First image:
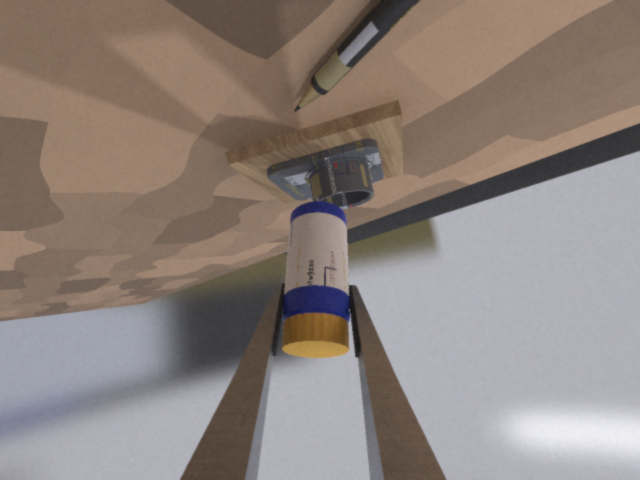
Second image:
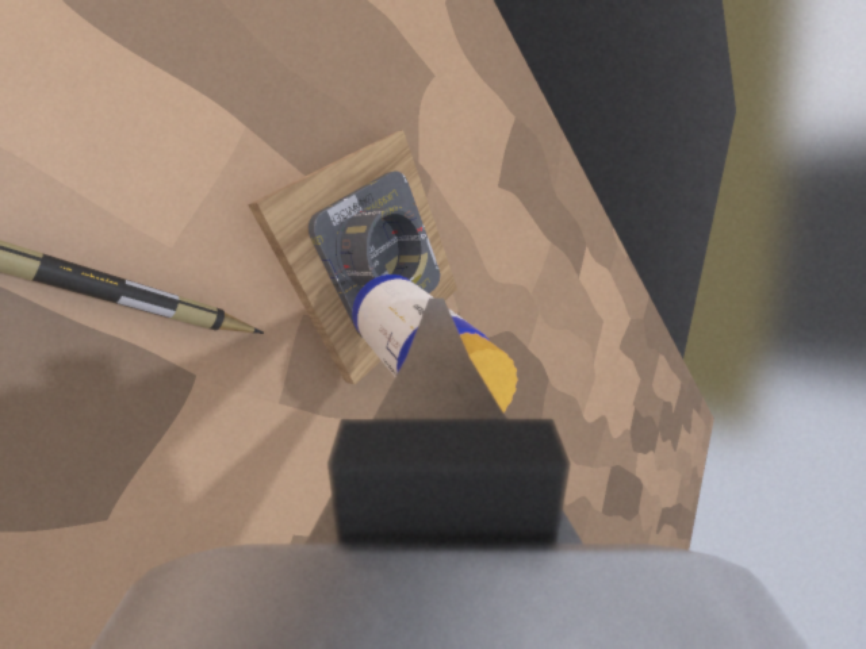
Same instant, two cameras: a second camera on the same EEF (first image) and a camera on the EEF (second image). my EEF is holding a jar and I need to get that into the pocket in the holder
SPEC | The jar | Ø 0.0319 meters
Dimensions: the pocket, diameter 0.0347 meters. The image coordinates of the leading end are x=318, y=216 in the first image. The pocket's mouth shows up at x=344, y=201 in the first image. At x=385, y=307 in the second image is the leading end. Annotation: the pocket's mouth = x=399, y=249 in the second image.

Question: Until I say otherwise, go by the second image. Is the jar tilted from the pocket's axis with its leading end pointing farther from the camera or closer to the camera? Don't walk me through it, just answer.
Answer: Farther
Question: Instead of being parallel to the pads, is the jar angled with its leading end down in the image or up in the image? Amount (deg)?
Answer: 0°
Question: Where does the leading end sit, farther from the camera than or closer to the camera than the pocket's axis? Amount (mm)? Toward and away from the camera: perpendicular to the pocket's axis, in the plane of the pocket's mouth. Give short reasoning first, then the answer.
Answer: The second image: leading end at x=385, y=307, pocket at x=399, y=249
The first image: leading end at x=318, y=216, pocket at x=344, y=201
Let g be the gap along the axis, d the offset away from the second image's camera, and s the offset downward in the second image
s ≈ 27.1 mm
In the second image it looks -6.7 mm out along the axis: 0.69 g + 0.72 d - 0.06 s = -6.7
In the first image it looks 5.5 mm out along the axis: 0.96 g + 0.25 d - 0.11 s = 5.5
Solving: g = 14.2 mm, d = -20.7 mm
Final answer: Closer, 20.7 mm
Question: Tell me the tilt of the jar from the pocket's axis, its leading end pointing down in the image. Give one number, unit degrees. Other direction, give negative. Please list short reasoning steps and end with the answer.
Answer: Leading end at x=385, y=307
20 mm back along its center line: x=404, y=325
If it were straight, that would be at x=418, y=311
The difference has a component of 13.4 px down in the image
At about 2.44 px/mm, that's 13.4 / 2.44 = 5.5 mm
Its tail end leans asin(5.5 / 20) = 16° that way, so its leading end points up in the image
Final answer: -16
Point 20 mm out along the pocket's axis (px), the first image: x=349, y=230
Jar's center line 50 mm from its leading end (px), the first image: x=316, y=298
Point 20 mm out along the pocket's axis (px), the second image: x=429, y=249
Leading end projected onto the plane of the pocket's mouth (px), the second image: x=365, y=305
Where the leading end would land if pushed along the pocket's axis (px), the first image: x=314, y=193
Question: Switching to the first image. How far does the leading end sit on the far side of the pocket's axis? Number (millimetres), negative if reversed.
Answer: -29.2
